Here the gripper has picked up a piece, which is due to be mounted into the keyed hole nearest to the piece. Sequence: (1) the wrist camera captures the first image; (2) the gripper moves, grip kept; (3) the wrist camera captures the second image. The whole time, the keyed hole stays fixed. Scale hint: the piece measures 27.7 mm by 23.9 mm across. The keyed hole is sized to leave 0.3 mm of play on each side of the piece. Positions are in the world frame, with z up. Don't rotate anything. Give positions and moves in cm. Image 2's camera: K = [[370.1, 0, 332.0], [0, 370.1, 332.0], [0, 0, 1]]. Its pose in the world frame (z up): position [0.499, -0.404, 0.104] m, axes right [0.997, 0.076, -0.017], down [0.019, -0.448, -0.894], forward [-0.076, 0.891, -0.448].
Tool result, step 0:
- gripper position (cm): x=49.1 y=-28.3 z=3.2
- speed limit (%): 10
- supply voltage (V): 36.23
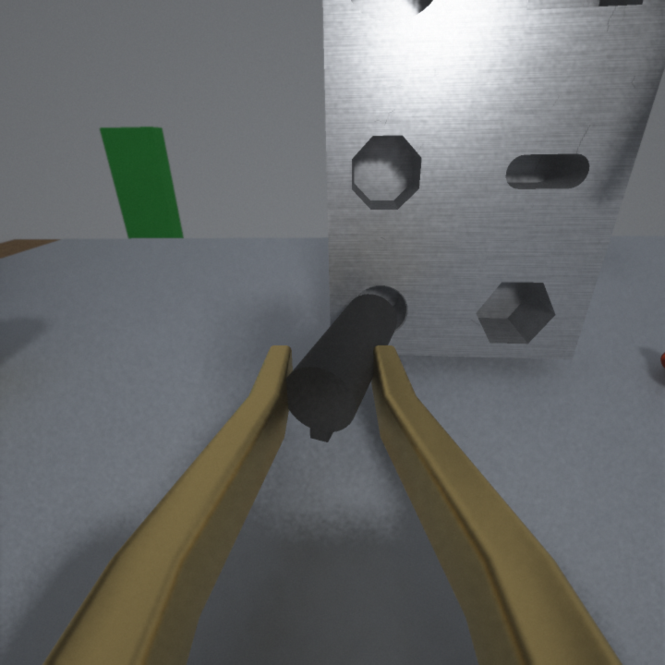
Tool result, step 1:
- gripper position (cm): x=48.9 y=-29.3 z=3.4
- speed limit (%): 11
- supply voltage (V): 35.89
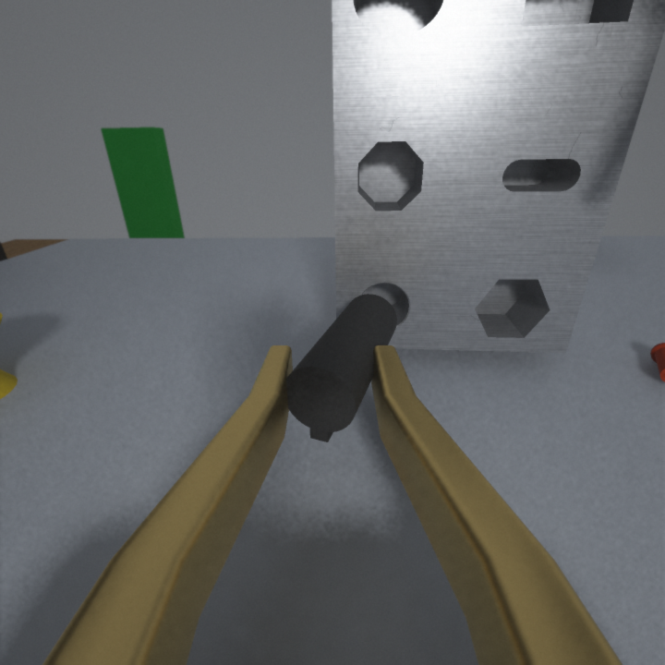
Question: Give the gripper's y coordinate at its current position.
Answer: -29.3 cm
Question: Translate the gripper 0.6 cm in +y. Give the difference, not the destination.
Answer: x=0.0 y=0.6 z=0.0
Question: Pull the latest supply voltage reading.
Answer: 35.89 V
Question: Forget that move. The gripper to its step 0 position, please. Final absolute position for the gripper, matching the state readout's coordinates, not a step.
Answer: x=49.1 y=-28.3 z=3.2
